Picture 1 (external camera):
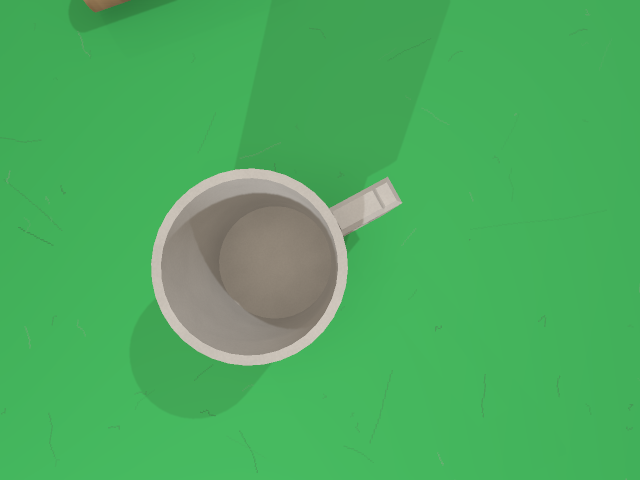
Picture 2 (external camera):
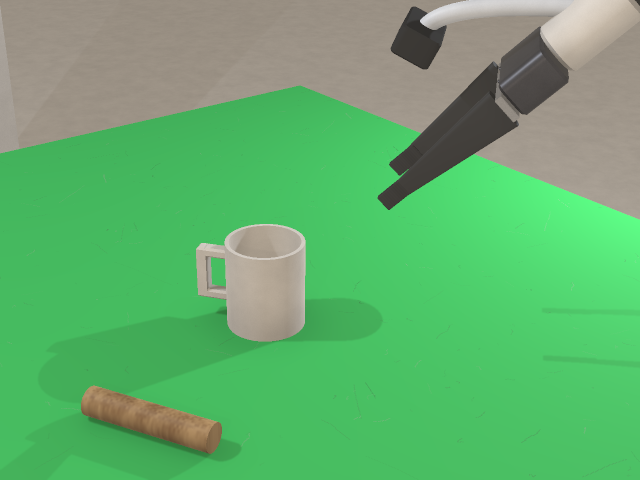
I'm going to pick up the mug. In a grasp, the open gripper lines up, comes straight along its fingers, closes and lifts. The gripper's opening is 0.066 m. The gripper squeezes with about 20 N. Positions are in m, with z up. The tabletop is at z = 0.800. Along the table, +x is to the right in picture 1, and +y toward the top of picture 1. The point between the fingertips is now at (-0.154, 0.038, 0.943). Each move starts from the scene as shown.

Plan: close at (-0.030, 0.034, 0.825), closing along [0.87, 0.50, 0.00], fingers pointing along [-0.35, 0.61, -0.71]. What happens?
The fingers miss it, and close on air.

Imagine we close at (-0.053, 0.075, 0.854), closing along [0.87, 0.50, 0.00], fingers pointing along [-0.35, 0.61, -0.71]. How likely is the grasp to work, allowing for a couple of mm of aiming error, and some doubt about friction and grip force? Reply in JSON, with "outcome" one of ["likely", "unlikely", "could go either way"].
{"outcome": "could go either way"}

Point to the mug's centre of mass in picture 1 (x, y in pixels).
(279, 256)

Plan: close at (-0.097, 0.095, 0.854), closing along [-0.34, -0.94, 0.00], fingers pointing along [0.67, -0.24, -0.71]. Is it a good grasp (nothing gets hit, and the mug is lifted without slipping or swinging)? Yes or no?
No

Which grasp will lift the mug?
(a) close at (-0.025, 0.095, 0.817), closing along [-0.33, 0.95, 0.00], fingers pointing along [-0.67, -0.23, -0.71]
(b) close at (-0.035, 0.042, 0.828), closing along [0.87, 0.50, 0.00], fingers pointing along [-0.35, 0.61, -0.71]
(a)

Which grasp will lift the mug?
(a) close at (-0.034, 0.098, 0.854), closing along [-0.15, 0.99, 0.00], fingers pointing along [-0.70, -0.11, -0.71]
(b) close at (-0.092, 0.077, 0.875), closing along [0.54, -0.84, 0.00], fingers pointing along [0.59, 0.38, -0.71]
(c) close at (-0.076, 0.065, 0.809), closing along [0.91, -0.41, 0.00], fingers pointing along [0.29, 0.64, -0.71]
(a)

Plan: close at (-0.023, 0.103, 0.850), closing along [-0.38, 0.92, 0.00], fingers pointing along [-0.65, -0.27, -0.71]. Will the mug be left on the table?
No.

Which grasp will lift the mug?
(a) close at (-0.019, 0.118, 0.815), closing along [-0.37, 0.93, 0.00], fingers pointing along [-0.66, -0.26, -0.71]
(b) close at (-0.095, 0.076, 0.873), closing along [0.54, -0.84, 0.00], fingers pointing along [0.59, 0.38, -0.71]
(a)

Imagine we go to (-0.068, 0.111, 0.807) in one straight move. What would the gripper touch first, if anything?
The mug

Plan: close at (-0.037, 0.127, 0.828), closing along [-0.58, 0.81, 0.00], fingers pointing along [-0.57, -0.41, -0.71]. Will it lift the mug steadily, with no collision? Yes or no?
Yes
